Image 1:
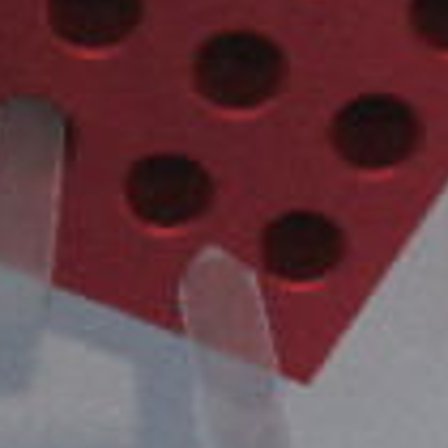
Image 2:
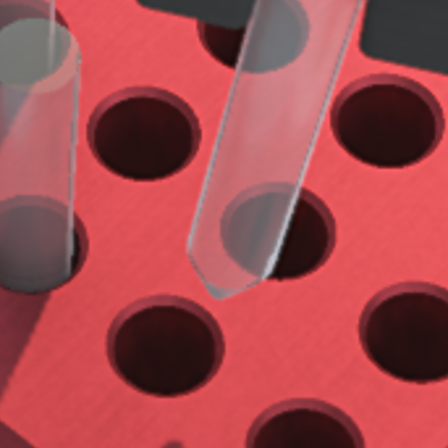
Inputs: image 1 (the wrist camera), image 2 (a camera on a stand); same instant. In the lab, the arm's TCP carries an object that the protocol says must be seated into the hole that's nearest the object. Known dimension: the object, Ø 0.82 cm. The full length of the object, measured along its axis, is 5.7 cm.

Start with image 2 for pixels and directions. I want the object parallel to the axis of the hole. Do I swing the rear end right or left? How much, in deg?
Left, 5°
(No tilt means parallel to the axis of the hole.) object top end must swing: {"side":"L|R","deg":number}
{"side":"L","deg":5}
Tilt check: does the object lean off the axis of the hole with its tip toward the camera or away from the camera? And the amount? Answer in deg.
Away, 1°
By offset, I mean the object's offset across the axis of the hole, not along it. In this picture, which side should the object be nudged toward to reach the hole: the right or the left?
It should be nudged toward the left.
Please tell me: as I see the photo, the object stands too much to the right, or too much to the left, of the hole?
Too much to the right
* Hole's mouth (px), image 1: (167, 194)
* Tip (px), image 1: (210, 252)
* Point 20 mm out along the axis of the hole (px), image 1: (168, 291)
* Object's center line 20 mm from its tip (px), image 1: (233, 361)
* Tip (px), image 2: (219, 290)
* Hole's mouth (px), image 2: (165, 345)
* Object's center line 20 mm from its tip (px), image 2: (254, 176)
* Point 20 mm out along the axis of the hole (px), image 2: (176, 233)
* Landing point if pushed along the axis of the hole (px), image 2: (210, 357)
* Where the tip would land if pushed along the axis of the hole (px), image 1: (207, 195)
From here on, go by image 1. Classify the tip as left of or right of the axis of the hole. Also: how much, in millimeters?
Right, 4.5 mm
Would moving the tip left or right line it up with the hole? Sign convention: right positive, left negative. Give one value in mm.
-4.5
